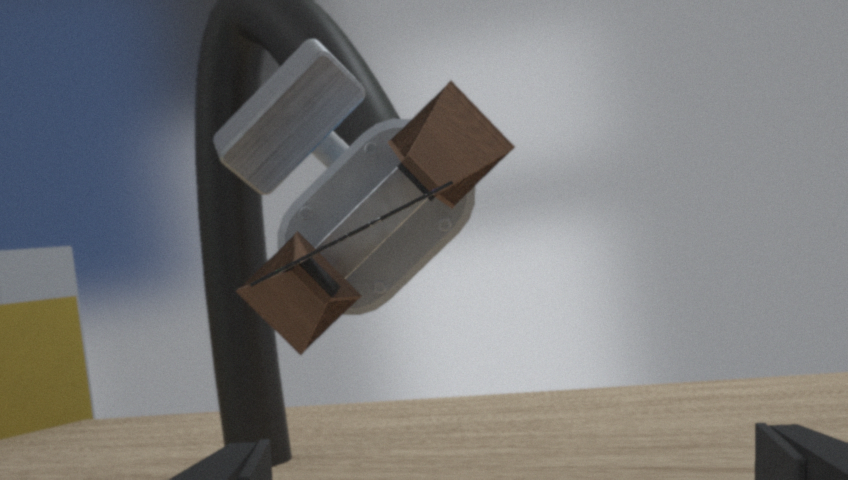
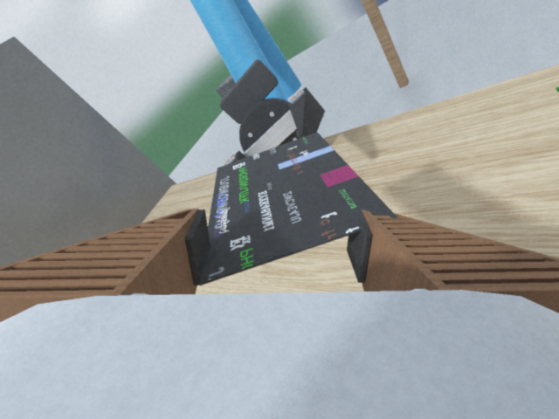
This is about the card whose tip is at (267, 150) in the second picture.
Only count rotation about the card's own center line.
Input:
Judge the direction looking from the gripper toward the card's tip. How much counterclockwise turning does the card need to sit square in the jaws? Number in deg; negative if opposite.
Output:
-17
